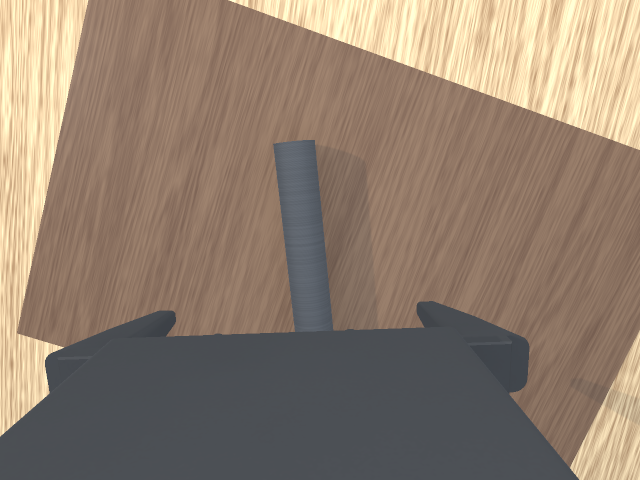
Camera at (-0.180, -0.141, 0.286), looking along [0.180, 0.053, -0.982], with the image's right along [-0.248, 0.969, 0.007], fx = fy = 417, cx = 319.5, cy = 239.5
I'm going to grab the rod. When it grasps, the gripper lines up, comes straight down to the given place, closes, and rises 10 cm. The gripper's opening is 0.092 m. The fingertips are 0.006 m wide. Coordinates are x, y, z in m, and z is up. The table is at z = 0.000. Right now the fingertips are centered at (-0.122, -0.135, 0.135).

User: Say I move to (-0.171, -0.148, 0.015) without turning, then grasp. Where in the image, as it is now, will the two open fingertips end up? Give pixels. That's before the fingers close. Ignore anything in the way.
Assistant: (231, 173) and (374, 168)

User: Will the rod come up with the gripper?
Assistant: Yes.

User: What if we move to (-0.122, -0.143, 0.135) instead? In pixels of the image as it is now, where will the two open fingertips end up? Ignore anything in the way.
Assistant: (154, 312) and (396, 303)

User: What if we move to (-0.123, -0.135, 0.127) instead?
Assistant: (182, 308) and (412, 300)

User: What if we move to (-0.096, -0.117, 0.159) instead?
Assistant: (190, 425) and (462, 416)

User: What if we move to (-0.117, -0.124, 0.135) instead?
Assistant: (199, 335) and (437, 327)

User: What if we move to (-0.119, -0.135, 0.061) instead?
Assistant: (217, 272) and (382, 266)

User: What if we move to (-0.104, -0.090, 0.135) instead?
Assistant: (278, 384) and (511, 376)

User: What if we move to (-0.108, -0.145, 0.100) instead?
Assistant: (173, 312) and (369, 306)
